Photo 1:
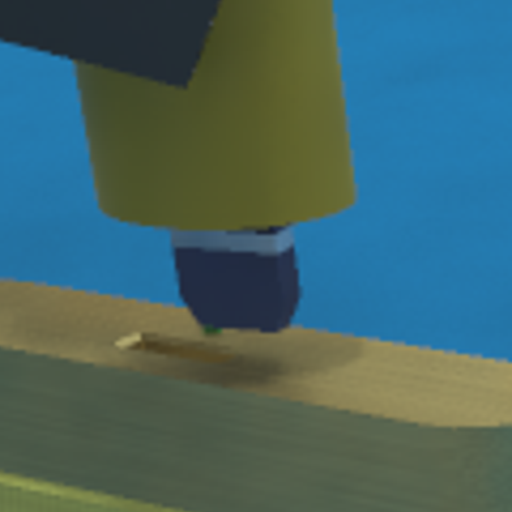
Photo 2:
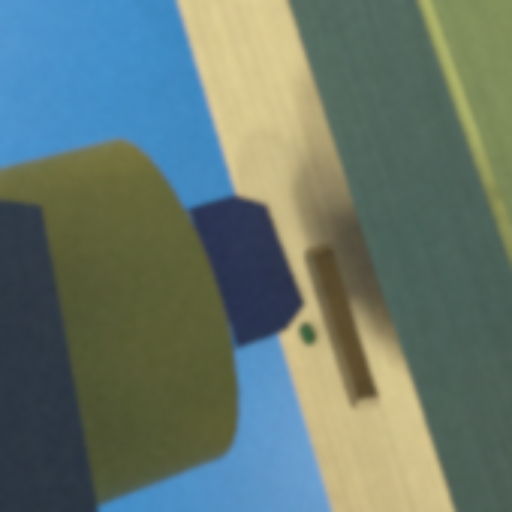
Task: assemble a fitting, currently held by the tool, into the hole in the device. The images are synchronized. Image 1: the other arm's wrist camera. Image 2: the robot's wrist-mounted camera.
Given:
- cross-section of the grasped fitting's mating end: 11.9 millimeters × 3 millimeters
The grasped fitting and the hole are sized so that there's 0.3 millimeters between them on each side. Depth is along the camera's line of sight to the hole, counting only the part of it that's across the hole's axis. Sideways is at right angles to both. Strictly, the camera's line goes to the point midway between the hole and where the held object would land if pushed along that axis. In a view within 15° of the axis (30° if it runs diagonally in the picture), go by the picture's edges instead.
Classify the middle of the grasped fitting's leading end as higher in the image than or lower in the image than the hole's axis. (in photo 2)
higher
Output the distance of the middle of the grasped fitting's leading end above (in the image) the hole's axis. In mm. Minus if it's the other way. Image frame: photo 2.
6.8
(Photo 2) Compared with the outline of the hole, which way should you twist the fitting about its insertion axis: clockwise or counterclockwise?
Twist it clockwise.
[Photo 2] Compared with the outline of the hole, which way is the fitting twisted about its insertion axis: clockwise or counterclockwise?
It's twisted counterclockwise.
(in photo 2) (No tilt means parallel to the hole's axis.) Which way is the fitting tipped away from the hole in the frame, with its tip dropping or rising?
rising
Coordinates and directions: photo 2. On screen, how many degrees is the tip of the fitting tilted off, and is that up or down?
2°, up
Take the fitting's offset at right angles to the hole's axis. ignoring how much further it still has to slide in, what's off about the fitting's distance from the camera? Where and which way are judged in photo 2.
it's too far
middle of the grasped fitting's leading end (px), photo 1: (244, 325)
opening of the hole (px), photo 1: (178, 347)
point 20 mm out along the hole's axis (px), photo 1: (156, 141)
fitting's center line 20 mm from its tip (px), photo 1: (213, 117)
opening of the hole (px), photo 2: (340, 325)
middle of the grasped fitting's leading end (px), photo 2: (279, 256)
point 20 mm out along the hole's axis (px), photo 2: (135, 389)
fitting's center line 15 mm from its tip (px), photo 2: (133, 303)
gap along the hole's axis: 2.5 mm
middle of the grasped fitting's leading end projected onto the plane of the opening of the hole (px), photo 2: (303, 250)
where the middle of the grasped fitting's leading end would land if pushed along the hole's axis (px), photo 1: (247, 351)
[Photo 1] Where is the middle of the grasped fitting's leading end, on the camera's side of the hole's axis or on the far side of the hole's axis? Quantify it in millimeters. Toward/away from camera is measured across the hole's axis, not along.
camera's side, 2.9 mm
